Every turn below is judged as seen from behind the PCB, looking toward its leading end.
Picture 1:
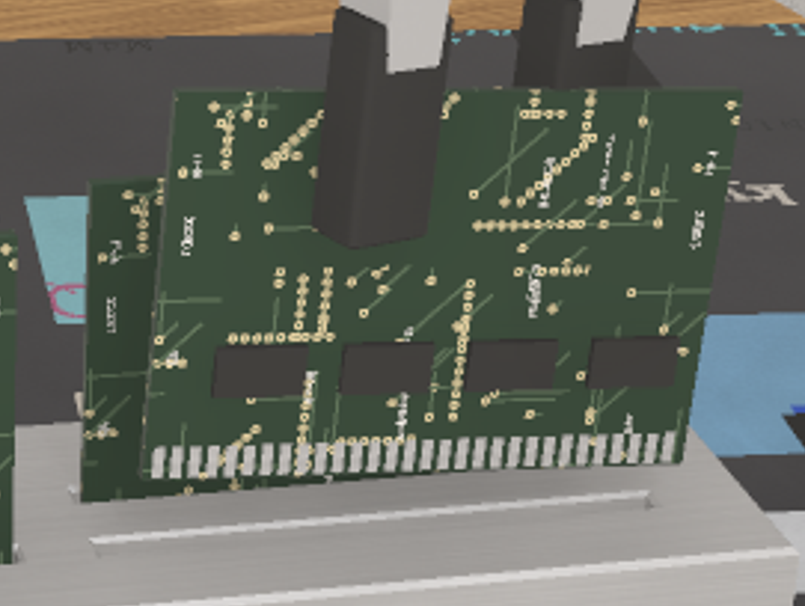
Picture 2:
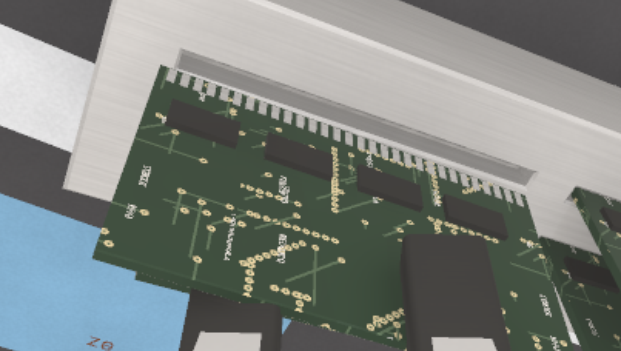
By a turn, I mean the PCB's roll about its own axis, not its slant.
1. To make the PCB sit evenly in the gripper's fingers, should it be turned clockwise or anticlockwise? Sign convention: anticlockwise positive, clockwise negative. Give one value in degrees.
21
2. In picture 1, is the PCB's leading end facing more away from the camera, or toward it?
Away
